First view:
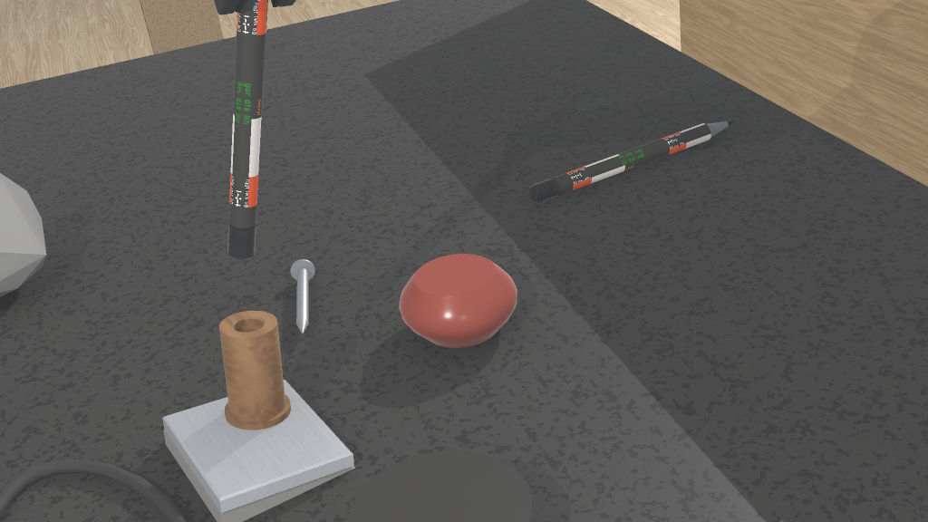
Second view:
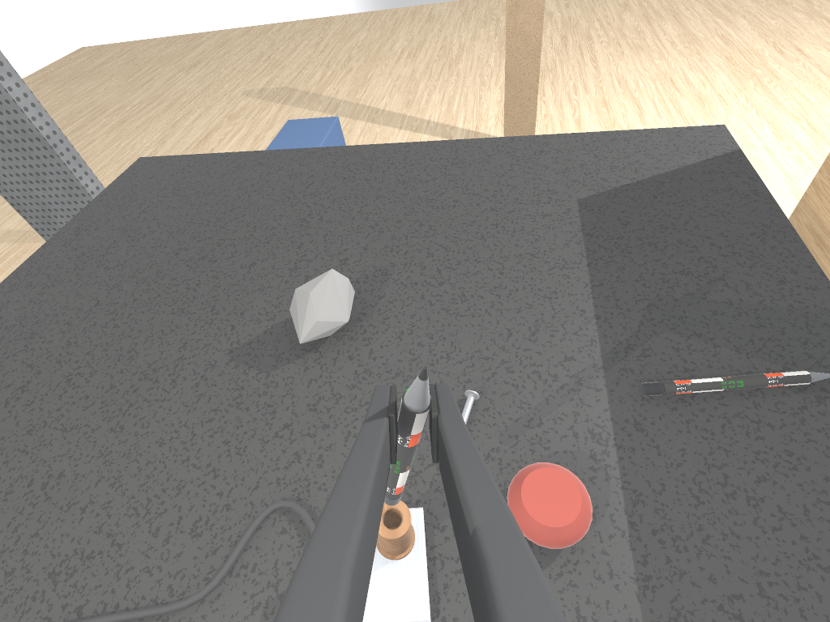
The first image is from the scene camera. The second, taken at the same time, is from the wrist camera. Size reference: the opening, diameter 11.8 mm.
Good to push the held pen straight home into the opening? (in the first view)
Not yet. Swing the held pen's back end 8 deg left and 2 deg to the far side, pivoting on its leading end. Move the held pen 3.2 mm to the near side. Then guide it straight in.
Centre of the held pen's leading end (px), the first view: (240,255)
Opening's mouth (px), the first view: (248,324)
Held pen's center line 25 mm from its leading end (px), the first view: (243,196)
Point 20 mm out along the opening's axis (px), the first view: (243,279)
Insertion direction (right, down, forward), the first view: [0.02, 0.90, 0.43]
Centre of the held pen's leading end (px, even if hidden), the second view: (391,496)
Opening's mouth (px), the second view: (392,518)
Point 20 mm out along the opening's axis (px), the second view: (390,507)
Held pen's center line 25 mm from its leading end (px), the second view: (395,482)
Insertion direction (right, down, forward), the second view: [0.01, 0.68, 0.74]
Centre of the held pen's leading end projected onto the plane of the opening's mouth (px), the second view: (394,513)
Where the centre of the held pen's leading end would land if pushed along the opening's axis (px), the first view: (248,320)

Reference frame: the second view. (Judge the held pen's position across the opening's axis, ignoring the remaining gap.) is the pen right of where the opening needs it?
yes

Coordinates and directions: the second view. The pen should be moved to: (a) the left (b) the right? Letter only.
a

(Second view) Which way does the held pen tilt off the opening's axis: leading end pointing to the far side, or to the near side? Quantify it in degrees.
5 deg to the far side

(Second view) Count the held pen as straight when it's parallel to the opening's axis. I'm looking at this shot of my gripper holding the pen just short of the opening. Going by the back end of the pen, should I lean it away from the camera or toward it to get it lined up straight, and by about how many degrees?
Away from the camera, 5°
